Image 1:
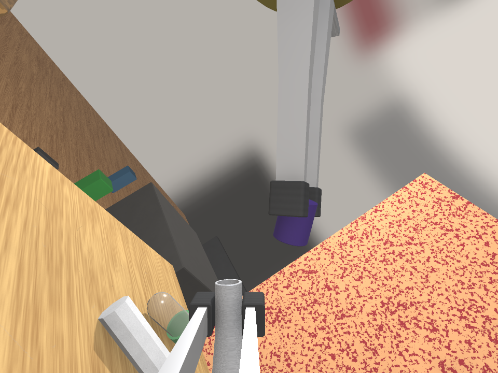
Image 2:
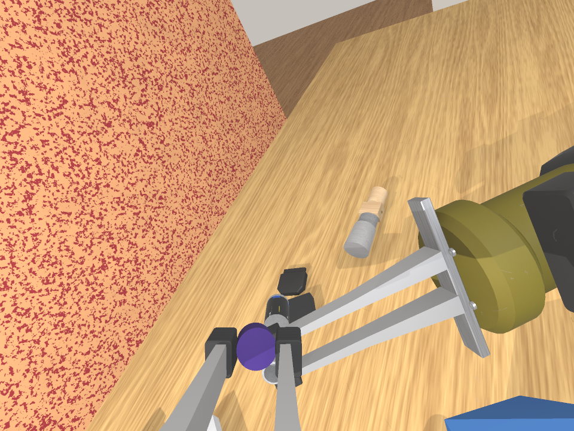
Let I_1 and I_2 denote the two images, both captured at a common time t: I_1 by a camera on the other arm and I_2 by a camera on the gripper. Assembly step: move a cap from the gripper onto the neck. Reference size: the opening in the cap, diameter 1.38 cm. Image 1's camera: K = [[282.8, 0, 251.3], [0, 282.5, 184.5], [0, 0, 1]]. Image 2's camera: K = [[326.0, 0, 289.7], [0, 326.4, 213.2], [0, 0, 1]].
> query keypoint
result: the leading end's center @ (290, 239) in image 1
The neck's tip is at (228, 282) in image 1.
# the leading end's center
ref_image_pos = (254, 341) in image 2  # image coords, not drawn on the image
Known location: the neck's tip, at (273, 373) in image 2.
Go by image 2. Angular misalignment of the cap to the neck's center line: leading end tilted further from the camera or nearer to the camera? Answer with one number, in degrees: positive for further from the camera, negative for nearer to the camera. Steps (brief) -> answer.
If it were straight, the cap would be seen about 29° from end-on
It's seen about 9° from end-on
Its tail end leans 29 - 9 = 20° nearer to the camera, so its leading end points further from the camera
So: 20

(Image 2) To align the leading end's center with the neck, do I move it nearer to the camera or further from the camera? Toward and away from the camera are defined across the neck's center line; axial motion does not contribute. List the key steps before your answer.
Image 2: leading end at (254, 341), neck at (273, 373)
Image 1: leading end at (290, 239), neck at (228, 282)
Let g be the gap along the axis, d the offset away from image 2's camera, and s the offset to the right in image 2
s ≈ -11.1 mm
In image 2 it looks -13.1 mm out along the axis: 0.55 g + 0.83 d + 0.04 s = -13.1
In image 1 it looks 17.6 mm out along the axis: 0.98 g + 0.13 d - 0.18 s = 17.6
Solving: g = 19.7 mm, d = -28.3 mm
So: further

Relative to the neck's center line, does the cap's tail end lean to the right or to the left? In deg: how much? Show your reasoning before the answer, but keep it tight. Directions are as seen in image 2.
Leading end at (254, 341)
10 mm back along its center line: (255, 344)
If it were straight, that would be at (252, 352)
The difference has a component of 2.1 px to the right
At about 2.3 px/mm, that's 2.1 / 2.3 = 0.9 mm
Its tail end leans asin(0.9 / 10) = 5° that way, so its leading end points to the left
So: 5° right

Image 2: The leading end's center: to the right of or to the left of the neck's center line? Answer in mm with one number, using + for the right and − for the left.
-11.1
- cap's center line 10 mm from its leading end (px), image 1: (295, 219)
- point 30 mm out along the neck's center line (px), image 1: (226, 219)
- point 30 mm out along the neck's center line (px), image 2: (271, 414)
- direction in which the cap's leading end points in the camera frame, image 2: [-0.14, 0.21, 0.97]
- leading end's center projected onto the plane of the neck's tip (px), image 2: (258, 321)
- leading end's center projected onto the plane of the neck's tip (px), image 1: (291, 282)
